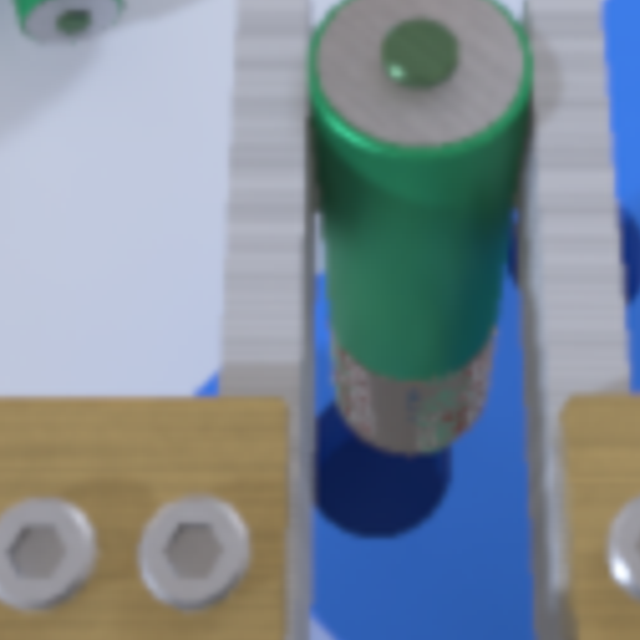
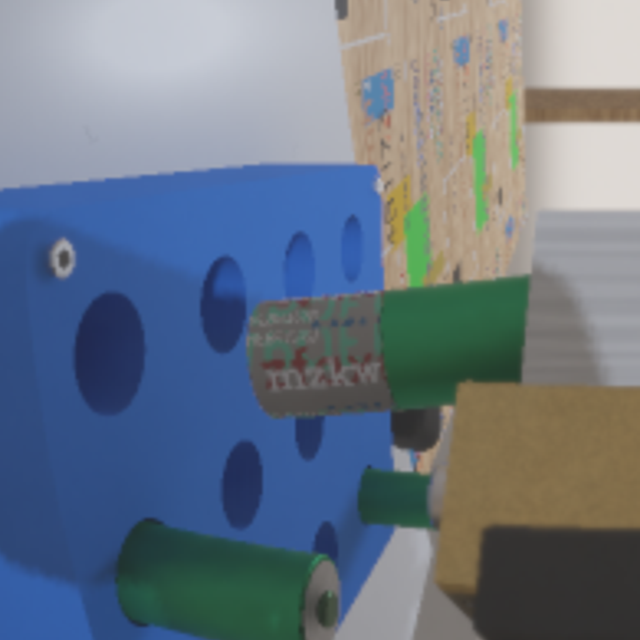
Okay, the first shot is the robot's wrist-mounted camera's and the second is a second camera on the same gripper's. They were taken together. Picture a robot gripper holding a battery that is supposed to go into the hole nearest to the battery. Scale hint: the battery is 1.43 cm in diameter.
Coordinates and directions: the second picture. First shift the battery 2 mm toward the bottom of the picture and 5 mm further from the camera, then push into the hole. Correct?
Not yet. That move goes the wrong way. Swing the battery's rear end 9° toward the bottom of the picture and 4° nearer to the camera, pivoting on its tip. Move the battery 2 mm toward the bottom of the picture and 5 mm nearer to the camera. Then push it straight in.
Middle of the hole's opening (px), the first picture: [377, 460]
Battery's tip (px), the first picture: [411, 380]
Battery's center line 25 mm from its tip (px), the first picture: [415, 250]
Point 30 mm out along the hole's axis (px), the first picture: [373, 394]
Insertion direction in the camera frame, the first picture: [-0.01, 0.41, 0.91]
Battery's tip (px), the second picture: [266, 360]
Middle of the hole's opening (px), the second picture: [111, 354]
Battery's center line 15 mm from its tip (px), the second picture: [384, 350]
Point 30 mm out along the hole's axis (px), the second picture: [326, 379]
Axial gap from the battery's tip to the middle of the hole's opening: 20 mm
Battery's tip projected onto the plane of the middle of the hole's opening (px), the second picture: [132, 344]
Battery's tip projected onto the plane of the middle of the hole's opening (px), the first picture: [409, 426]
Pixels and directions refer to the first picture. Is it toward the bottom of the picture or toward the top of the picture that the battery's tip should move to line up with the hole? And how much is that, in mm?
4 mm down
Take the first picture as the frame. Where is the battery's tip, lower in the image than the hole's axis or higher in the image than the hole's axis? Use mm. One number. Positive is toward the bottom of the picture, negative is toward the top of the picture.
-4
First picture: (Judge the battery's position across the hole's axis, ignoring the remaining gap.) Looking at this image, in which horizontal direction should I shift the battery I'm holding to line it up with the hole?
To the left.
